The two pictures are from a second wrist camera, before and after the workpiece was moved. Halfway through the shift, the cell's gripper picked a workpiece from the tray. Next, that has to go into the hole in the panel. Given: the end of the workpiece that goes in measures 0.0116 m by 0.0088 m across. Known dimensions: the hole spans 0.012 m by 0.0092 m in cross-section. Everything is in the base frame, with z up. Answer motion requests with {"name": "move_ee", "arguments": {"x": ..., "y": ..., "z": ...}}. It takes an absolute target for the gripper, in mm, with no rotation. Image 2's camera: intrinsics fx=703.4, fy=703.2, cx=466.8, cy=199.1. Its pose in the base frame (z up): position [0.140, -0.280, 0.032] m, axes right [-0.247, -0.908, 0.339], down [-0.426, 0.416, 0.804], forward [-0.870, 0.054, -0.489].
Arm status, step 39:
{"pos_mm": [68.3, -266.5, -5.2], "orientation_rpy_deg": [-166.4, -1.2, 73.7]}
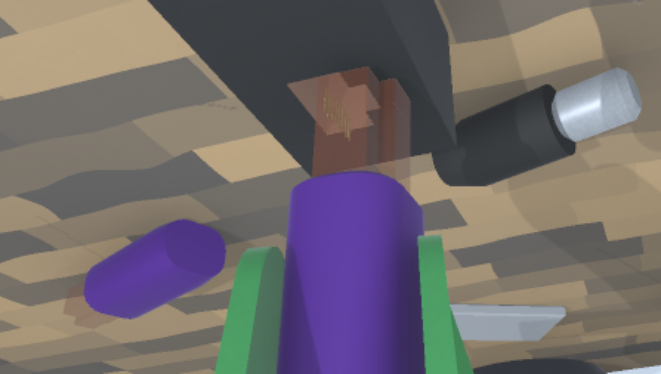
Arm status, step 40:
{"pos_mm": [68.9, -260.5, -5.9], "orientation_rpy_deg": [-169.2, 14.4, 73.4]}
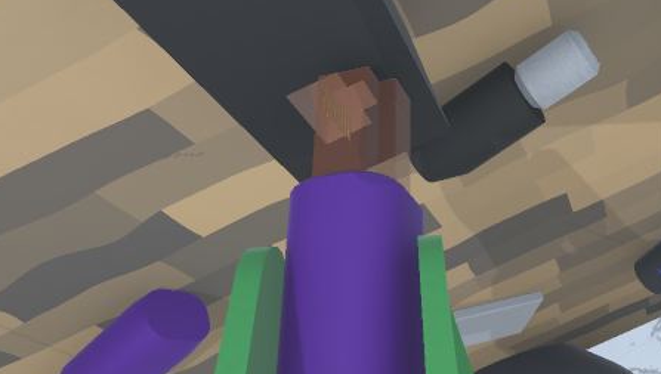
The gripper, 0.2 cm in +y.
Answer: {"name": "move_ee", "arguments": {"x": 68.9, "y": -258.5, "z": -5.9}}
